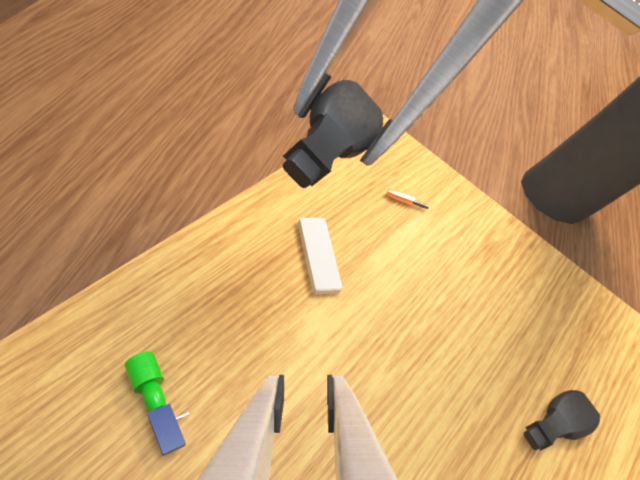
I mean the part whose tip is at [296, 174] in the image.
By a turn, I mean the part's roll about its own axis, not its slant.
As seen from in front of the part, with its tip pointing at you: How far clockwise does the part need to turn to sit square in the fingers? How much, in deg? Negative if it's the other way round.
-15
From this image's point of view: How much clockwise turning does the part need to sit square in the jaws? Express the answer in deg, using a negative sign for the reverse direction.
-15
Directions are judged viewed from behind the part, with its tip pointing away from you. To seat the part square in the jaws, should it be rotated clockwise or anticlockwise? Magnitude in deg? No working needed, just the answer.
Clockwise, 15°
